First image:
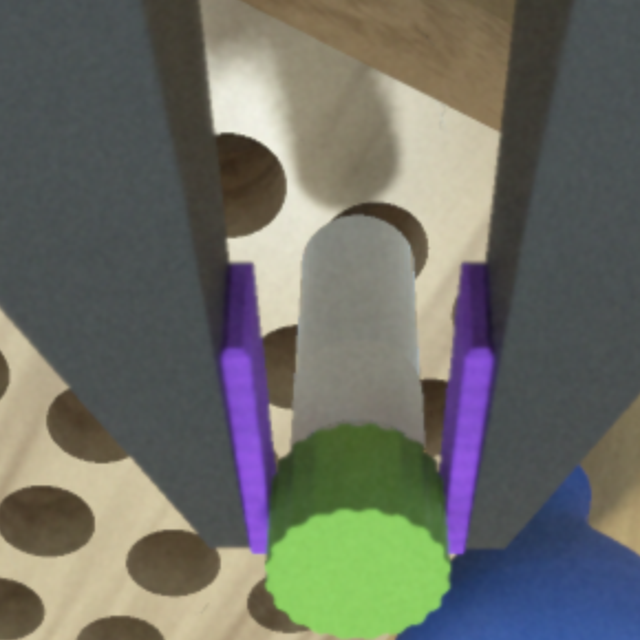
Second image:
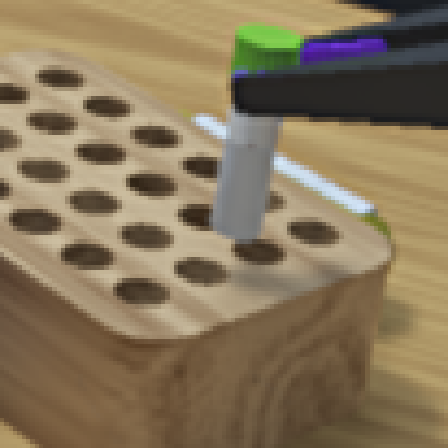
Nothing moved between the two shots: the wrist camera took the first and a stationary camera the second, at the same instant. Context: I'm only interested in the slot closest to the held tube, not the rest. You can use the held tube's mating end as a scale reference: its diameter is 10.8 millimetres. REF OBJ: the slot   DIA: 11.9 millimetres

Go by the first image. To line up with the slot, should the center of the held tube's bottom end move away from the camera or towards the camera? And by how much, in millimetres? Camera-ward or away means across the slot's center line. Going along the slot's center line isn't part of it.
6 mm away

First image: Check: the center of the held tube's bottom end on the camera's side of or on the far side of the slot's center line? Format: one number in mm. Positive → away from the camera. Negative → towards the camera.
-6

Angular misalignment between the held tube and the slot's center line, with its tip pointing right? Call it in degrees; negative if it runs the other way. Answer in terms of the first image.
5
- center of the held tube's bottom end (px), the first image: (357, 259)
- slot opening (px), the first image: (372, 251)
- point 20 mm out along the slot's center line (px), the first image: (392, 363)
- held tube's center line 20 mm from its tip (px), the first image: (357, 385)
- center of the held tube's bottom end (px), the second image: (235, 230)
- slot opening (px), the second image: (201, 271)
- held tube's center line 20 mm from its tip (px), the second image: (251, 141)
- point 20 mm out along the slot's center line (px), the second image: (214, 186)
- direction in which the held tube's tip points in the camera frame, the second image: [-0.14, 0.92, 0.35]
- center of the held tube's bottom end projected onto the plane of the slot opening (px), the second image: (229, 273)
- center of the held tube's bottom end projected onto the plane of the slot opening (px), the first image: (349, 207)

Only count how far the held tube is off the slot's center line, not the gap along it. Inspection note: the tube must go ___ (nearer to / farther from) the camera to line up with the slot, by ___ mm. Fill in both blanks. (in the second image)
Nearer to, 1 mm

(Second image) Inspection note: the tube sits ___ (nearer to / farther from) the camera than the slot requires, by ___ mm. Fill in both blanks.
Farther from, 1 mm

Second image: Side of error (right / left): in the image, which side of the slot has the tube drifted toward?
Right

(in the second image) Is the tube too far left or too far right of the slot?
right

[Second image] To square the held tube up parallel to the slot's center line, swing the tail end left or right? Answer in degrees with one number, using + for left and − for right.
1
